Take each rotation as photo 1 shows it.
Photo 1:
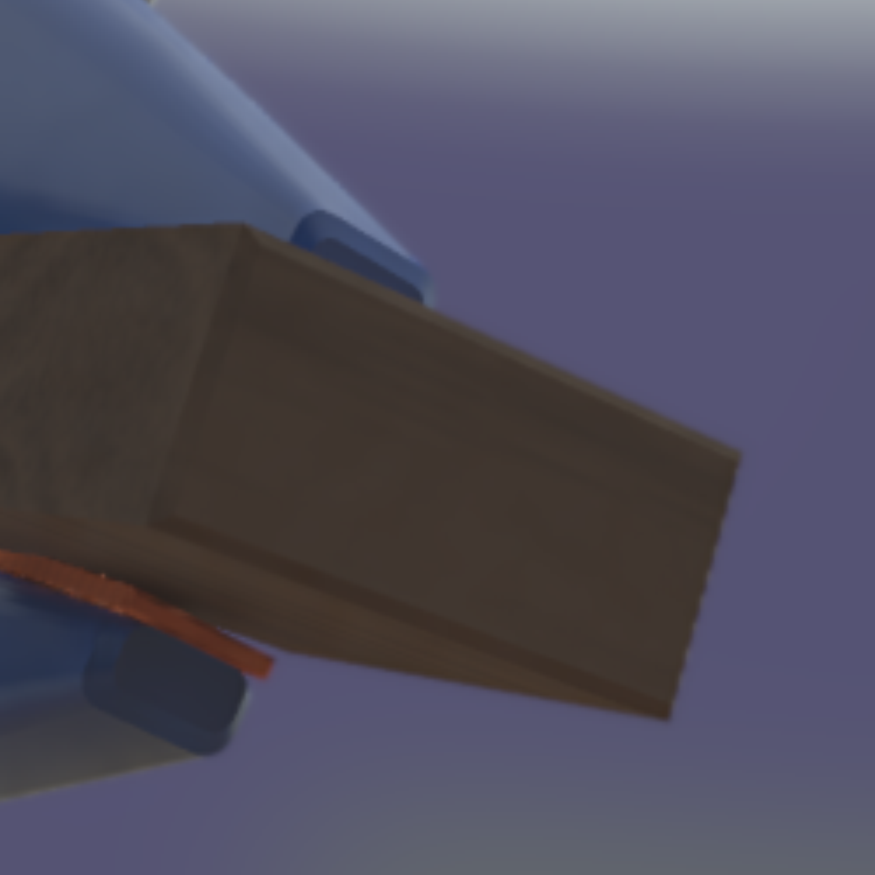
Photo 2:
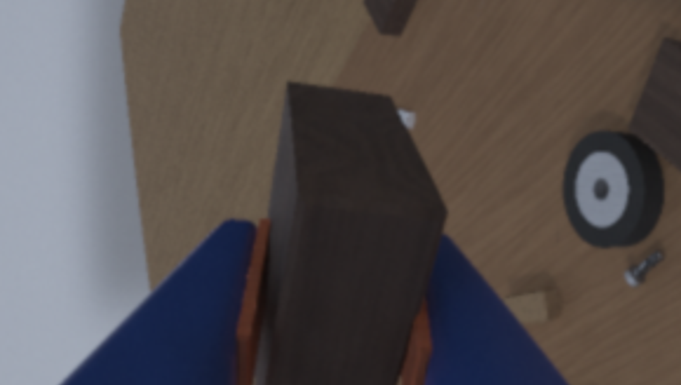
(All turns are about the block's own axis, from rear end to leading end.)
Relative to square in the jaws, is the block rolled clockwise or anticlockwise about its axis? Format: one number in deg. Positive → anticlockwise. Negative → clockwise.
6.0
